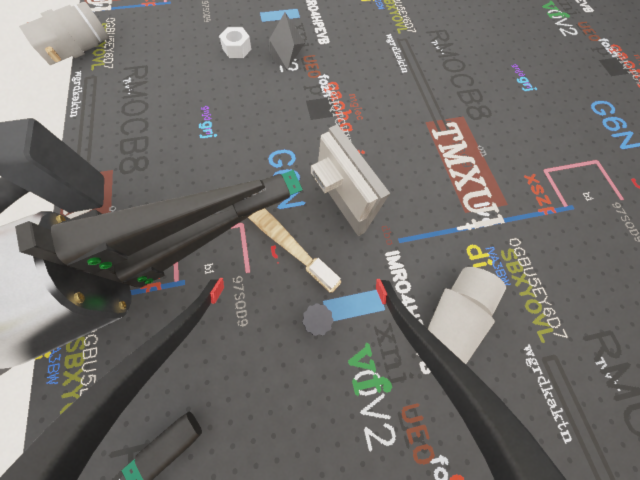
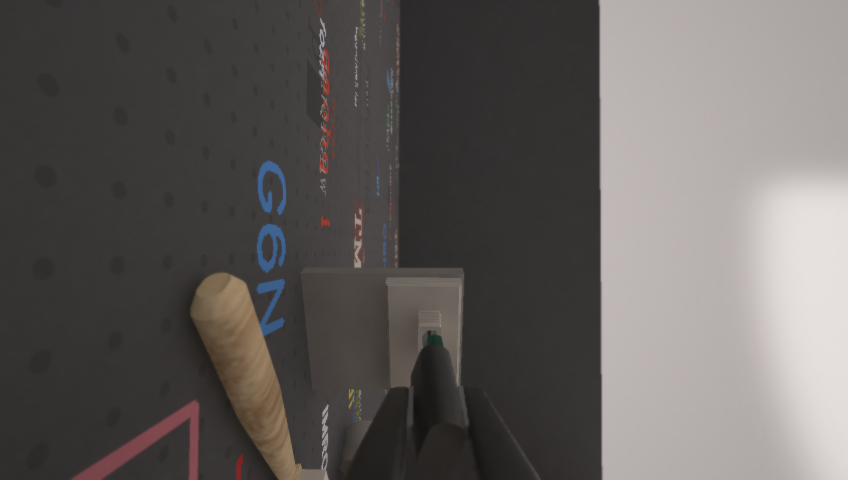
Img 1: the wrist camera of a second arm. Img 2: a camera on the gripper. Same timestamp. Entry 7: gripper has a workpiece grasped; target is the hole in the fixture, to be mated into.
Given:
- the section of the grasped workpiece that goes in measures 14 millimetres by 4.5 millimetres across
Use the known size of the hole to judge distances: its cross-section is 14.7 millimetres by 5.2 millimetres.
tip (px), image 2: (428, 351)
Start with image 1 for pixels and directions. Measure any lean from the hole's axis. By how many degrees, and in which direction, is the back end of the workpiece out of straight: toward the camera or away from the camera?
3°, toward the camera
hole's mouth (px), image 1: (318, 179)
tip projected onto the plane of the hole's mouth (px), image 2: (428, 333)
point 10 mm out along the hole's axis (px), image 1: (304, 186)
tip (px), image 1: (297, 180)
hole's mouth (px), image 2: (429, 348)
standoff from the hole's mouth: 11.6 mm
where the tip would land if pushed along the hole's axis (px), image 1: (313, 172)
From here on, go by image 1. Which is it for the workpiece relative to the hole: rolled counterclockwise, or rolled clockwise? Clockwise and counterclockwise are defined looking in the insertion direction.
clockwise
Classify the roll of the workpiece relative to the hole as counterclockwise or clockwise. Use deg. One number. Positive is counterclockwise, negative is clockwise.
-19
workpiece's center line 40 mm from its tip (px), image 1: (238, 204)
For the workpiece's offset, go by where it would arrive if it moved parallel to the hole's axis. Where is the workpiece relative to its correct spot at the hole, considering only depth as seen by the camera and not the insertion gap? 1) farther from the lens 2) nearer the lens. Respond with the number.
1
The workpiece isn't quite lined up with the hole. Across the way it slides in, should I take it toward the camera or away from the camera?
toward
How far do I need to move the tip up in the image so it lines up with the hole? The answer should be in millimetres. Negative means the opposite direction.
-5.3
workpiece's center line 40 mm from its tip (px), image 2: (440, 440)
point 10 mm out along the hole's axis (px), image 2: (429, 364)
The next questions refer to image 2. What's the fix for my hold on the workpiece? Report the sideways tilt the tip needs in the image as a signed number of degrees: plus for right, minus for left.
4°
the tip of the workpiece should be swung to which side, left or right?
right
